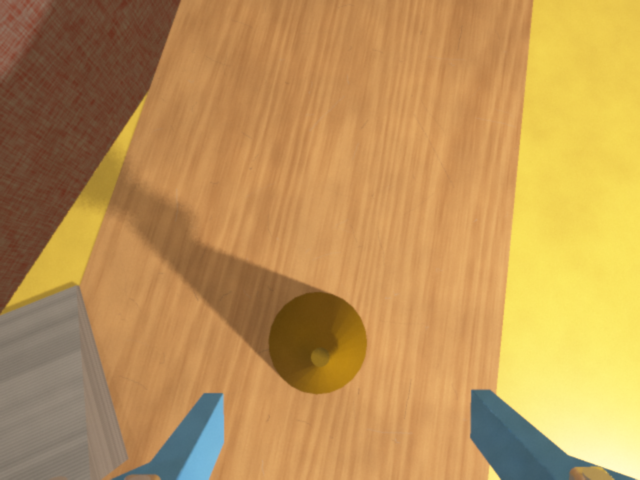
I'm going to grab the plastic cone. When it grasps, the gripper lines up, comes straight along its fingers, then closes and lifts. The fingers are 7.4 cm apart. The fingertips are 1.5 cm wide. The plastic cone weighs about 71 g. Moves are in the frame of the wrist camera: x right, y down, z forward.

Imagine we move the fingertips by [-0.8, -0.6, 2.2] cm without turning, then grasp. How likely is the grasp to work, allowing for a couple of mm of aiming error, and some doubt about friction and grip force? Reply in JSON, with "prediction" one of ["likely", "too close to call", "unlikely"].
{"prediction": "too close to call"}

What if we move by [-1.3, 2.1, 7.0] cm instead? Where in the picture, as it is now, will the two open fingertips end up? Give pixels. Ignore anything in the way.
[235, 388] and [383, 386]

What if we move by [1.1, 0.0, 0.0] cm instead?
[261, 418] and [507, 414]
